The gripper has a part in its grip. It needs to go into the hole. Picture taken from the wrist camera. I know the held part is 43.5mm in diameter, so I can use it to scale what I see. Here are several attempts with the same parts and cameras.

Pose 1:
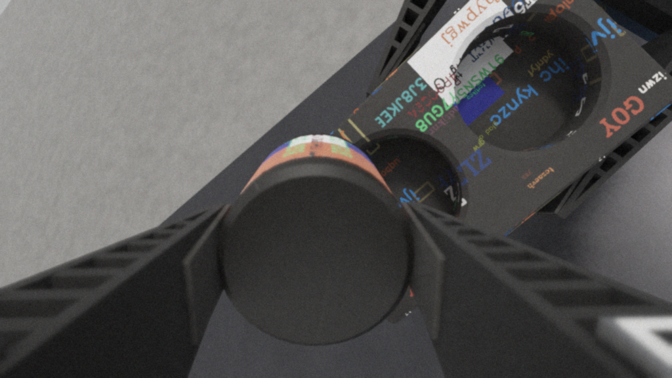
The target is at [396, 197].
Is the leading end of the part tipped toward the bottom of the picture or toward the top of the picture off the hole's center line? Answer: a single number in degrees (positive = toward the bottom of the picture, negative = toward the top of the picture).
-10
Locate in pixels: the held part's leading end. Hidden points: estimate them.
[318, 194]
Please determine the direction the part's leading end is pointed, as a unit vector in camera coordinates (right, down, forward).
[-0.04, -0.26, 0.96]

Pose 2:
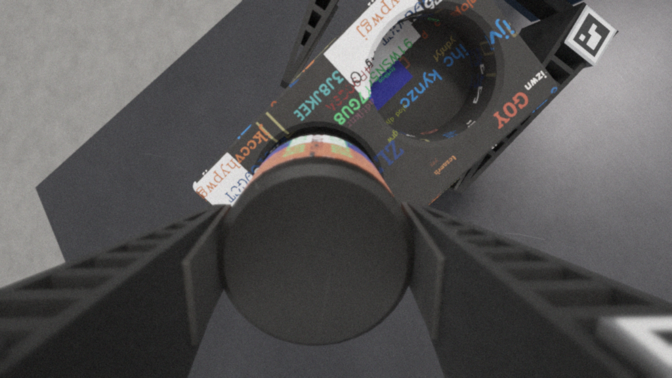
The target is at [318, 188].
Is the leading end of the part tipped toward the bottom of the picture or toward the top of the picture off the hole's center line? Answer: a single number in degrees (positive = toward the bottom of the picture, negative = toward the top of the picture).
0
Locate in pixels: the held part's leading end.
[318, 194]
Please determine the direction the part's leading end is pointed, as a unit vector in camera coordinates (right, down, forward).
[-0.04, -0.26, 0.96]

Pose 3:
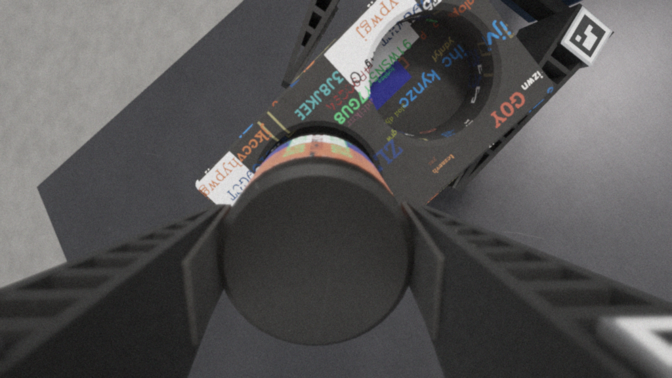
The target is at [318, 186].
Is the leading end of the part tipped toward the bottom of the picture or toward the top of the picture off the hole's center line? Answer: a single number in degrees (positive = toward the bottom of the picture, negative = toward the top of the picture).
0
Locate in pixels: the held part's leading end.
[318, 194]
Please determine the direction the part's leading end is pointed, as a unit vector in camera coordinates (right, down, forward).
[-0.04, -0.26, 0.96]

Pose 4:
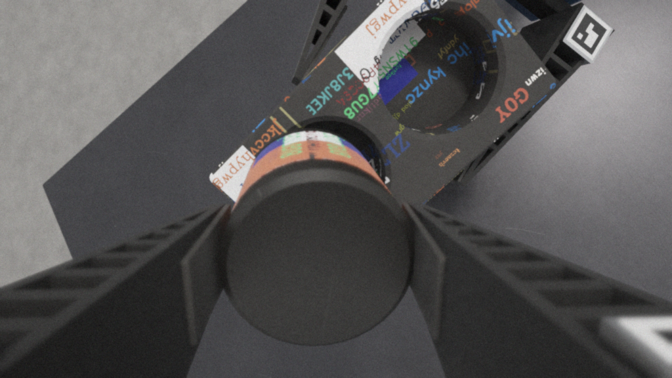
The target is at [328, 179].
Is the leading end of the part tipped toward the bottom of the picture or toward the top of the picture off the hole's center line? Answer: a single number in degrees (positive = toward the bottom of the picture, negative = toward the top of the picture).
-3
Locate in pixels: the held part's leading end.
[310, 189]
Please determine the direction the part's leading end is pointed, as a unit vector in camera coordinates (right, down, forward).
[-0.10, -0.30, 0.95]

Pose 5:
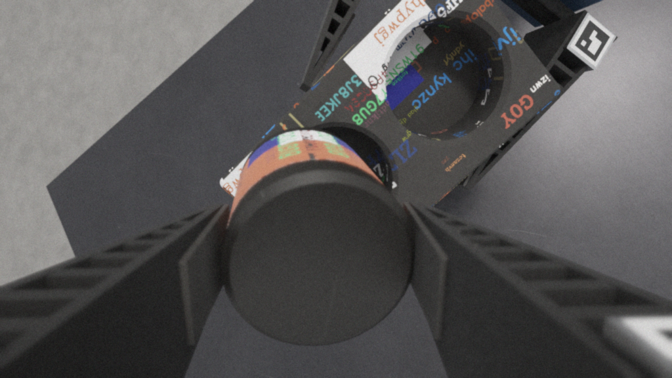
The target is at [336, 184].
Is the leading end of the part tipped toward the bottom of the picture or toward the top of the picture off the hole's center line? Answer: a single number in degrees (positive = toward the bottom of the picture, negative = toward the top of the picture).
-4
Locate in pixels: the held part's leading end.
[303, 188]
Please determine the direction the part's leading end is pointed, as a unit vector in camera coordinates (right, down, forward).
[-0.16, -0.32, 0.94]
